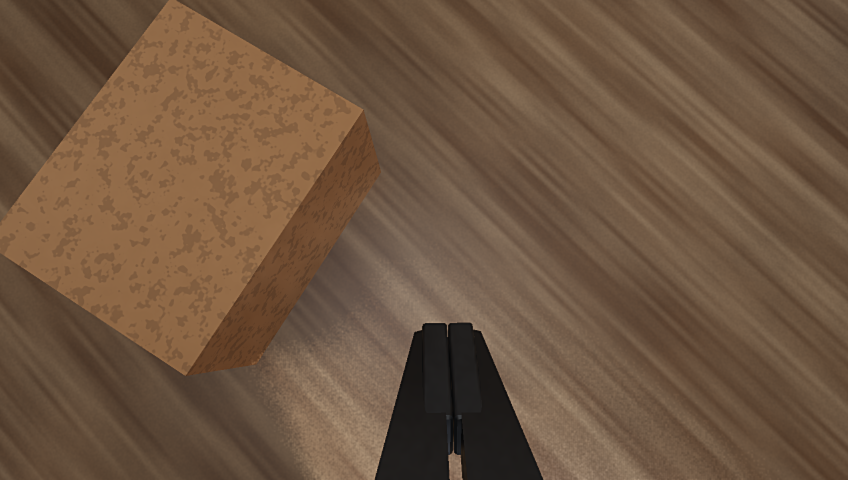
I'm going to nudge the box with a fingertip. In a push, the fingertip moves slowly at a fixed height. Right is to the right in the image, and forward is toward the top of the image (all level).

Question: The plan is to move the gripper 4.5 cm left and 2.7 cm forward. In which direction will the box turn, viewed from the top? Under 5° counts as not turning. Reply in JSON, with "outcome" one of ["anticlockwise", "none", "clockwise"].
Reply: {"outcome": "none"}

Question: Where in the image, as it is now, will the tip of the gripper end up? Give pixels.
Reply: (254, 219)
